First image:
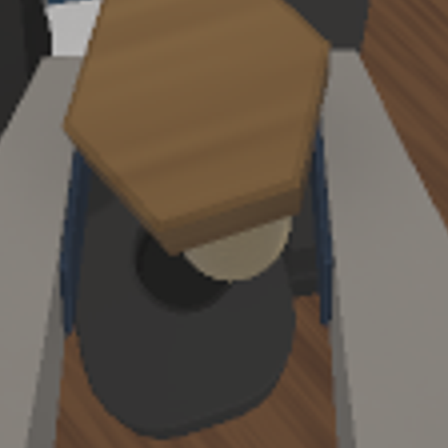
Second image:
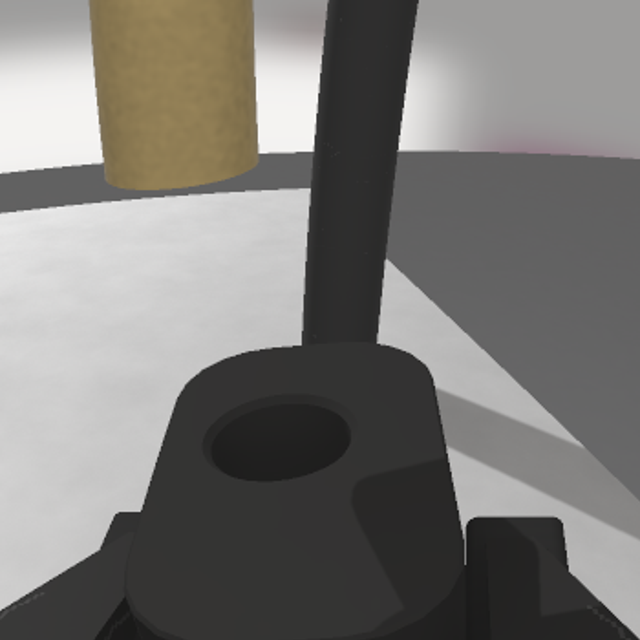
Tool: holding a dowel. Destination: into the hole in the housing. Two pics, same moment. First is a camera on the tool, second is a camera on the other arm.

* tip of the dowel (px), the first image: (233,216)
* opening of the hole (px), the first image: (185,247)
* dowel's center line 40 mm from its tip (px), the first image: (205,113)
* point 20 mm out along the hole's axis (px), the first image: (180,213)
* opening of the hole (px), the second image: (279,434)
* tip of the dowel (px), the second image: (182,166)
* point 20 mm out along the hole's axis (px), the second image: (246,187)
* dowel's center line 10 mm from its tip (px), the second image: (172,26)
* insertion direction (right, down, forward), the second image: [0.01, 0.83, 0.55]
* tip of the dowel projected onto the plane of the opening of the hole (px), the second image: (224,426)
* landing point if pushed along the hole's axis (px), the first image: (232,252)
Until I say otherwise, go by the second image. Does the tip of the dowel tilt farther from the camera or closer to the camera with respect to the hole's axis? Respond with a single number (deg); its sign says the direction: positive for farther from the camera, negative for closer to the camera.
1
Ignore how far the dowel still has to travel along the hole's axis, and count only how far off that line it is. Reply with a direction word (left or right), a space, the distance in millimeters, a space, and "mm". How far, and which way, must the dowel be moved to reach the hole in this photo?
right 4.3 mm
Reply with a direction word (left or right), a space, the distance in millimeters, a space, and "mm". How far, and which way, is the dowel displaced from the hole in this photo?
left 4.3 mm
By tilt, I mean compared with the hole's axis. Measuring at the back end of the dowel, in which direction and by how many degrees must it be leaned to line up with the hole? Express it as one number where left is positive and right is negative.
+3°
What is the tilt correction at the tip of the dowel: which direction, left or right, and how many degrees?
Right, 3°
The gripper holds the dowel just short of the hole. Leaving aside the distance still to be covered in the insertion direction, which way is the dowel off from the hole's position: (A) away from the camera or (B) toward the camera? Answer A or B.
A
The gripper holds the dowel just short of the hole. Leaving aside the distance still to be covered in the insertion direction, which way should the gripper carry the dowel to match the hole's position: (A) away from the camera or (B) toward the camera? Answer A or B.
B
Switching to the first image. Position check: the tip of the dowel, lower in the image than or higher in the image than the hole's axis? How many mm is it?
lower, 0.4 mm
